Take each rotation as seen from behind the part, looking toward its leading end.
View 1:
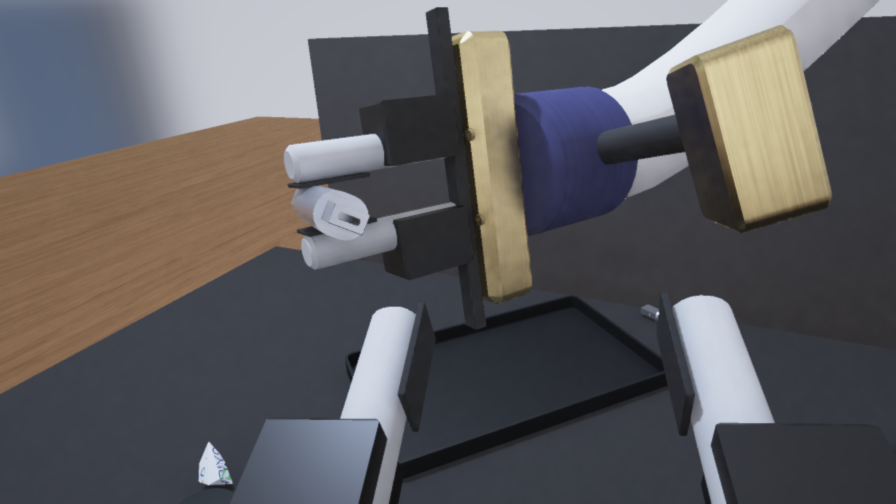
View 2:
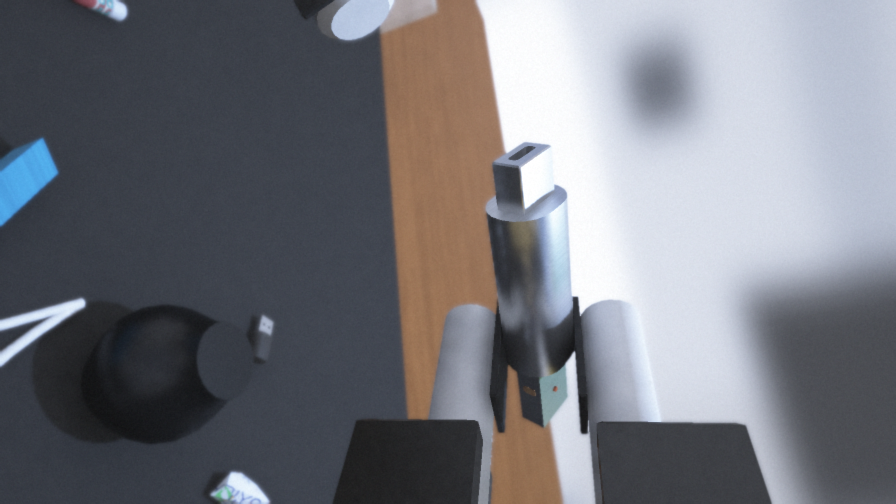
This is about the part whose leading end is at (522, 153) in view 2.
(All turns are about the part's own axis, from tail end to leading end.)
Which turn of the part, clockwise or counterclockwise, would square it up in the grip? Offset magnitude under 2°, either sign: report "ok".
Clockwise
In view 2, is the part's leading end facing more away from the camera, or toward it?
Toward
